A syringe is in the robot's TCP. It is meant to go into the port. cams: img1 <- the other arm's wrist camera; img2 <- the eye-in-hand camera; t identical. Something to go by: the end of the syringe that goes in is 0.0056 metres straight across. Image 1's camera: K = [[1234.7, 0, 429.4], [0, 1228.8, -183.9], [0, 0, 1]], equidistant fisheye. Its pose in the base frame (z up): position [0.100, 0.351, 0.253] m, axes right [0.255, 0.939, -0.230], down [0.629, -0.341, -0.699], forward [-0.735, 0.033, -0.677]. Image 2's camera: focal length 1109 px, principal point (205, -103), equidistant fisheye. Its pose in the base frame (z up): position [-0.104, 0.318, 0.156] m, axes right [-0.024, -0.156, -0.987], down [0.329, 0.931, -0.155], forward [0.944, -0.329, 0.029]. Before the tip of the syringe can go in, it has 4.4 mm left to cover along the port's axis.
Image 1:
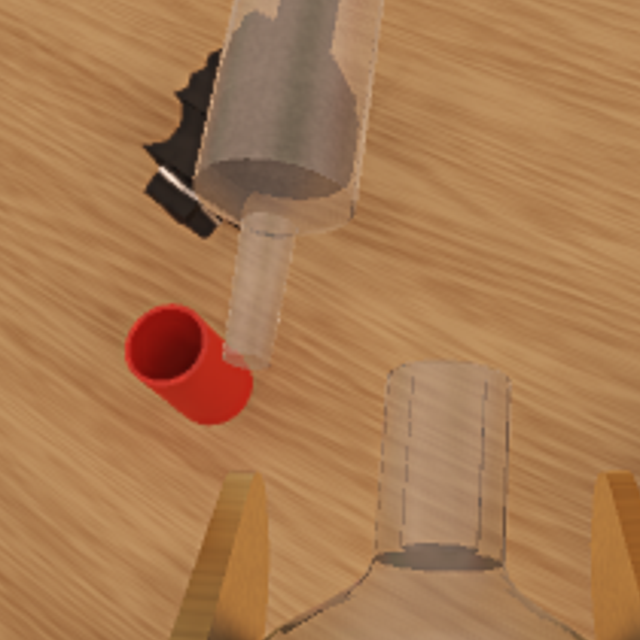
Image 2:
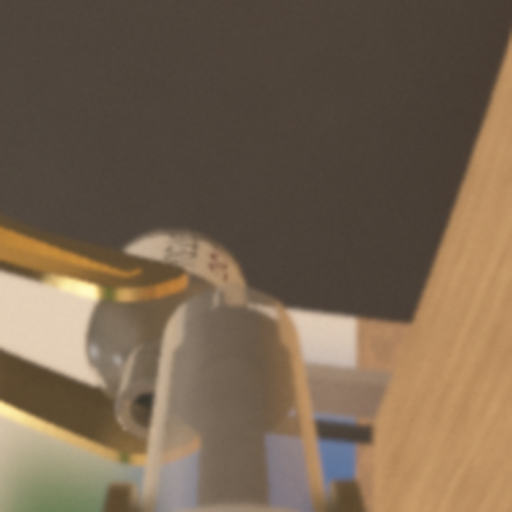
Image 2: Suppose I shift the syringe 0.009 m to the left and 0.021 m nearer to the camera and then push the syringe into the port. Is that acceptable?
Not yet. That move goes the wrong way. Move the syringe 0.009 m to the left and 0.021 m further from the camera. Then guide it straight in.
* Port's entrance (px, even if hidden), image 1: (449, 377)
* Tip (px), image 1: (246, 361)
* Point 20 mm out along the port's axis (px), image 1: (460, 167)
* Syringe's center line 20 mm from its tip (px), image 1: (277, 180)
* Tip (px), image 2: (230, 297)
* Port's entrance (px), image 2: (150, 411)
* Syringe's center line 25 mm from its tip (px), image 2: (231, 373)
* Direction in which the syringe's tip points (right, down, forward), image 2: [0.02, -0.01, 1.00]
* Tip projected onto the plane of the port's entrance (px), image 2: (231, 286)
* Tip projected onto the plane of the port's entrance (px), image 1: (240, 404)
